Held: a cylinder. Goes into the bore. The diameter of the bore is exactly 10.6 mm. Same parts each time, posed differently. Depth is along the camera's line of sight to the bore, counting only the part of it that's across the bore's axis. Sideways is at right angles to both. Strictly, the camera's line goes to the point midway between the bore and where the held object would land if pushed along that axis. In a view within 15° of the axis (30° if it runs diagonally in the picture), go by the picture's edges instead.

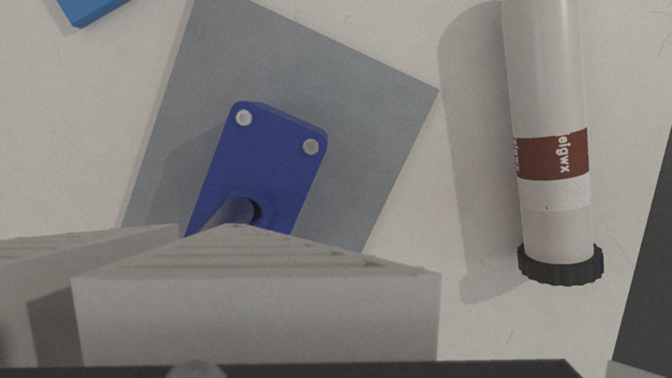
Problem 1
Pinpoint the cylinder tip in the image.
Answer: [238, 210]
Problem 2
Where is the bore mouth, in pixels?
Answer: [245, 214]
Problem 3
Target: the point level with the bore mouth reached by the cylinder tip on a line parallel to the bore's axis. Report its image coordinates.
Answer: [244, 203]

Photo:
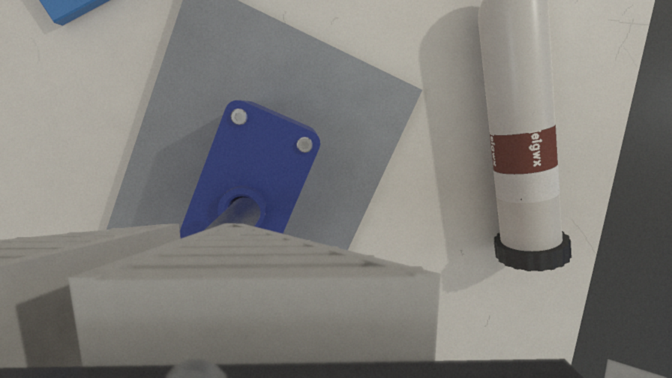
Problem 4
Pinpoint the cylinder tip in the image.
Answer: [245, 212]
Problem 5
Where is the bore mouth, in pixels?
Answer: [241, 210]
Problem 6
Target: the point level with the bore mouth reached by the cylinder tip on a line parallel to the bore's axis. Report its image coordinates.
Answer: [250, 202]

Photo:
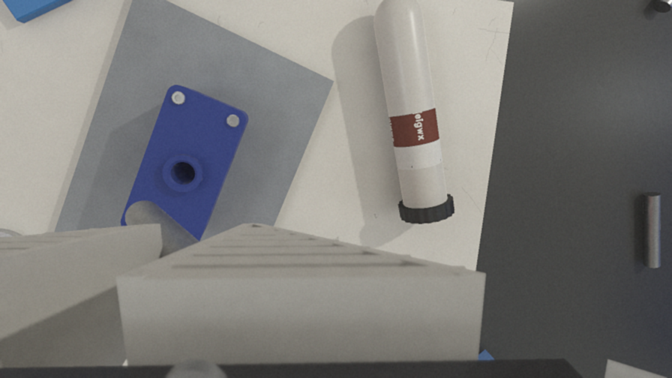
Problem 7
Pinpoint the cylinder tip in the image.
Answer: [143, 216]
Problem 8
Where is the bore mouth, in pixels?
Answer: [182, 173]
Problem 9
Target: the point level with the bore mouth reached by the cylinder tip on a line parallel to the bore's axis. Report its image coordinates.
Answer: [183, 181]

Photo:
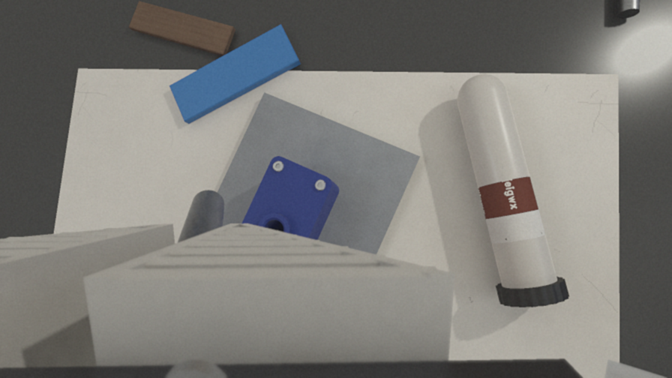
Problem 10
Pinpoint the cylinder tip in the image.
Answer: [208, 204]
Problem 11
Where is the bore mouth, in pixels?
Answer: [273, 229]
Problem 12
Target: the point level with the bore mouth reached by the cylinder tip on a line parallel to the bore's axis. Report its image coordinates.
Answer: [274, 213]

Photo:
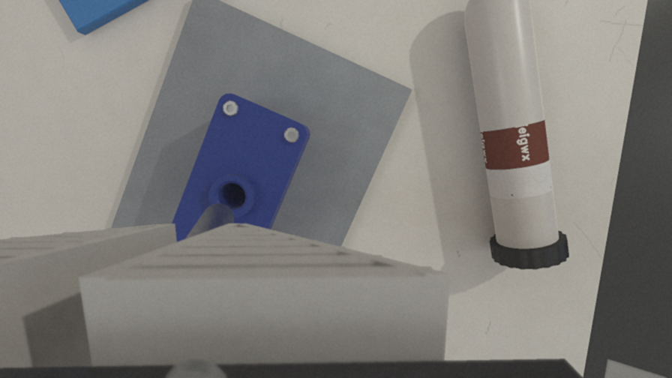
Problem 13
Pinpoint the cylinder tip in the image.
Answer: [218, 218]
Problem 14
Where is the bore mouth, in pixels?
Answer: [231, 196]
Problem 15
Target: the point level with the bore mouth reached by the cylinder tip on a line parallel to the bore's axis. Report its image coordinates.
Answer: [234, 205]

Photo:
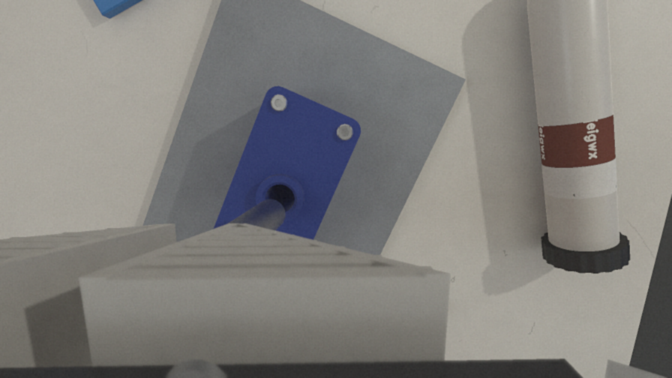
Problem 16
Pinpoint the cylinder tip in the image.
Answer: [270, 213]
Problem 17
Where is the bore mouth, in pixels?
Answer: [279, 199]
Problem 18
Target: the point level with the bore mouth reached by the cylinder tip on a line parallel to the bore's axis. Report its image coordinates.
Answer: [275, 206]

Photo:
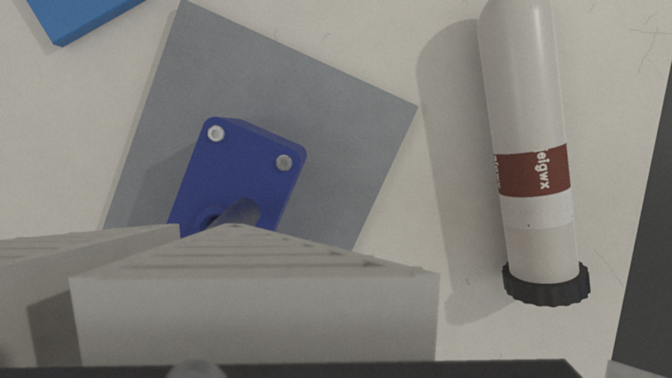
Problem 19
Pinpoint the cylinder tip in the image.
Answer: [245, 212]
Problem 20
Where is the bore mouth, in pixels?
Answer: [217, 231]
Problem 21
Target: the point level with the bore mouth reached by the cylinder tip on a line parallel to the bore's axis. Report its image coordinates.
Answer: [249, 208]

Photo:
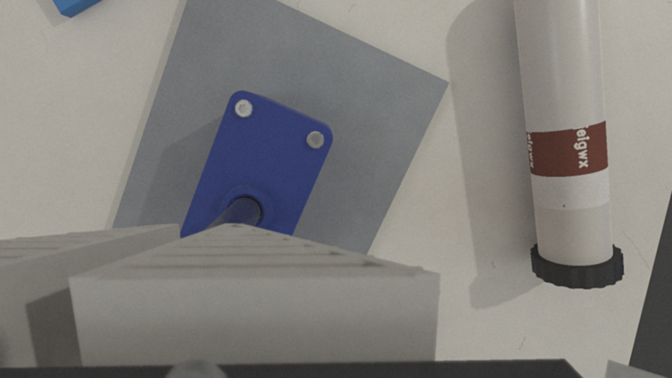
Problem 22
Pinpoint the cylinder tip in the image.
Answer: [245, 212]
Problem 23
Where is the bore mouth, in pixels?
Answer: [245, 212]
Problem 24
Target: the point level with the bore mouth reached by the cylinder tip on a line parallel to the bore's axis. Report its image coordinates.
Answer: [245, 212]
